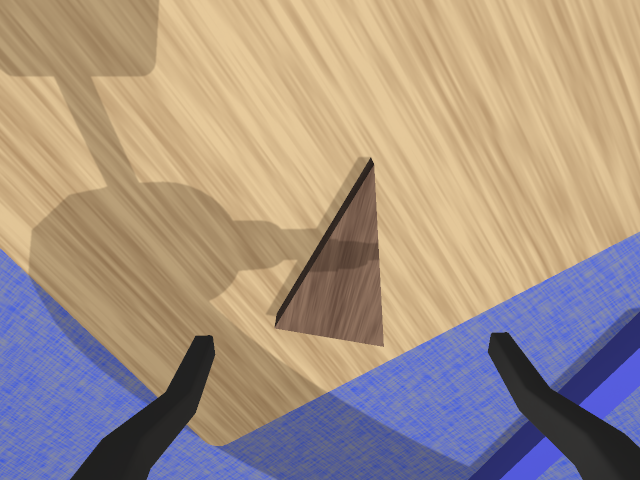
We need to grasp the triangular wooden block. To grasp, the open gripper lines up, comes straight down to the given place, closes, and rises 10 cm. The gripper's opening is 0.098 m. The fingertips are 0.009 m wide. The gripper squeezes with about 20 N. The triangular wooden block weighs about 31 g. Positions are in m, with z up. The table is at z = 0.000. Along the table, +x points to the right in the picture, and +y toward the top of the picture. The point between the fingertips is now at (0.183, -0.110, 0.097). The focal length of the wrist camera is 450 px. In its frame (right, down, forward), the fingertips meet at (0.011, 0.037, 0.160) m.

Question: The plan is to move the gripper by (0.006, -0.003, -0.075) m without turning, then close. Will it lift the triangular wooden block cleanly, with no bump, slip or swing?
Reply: No.
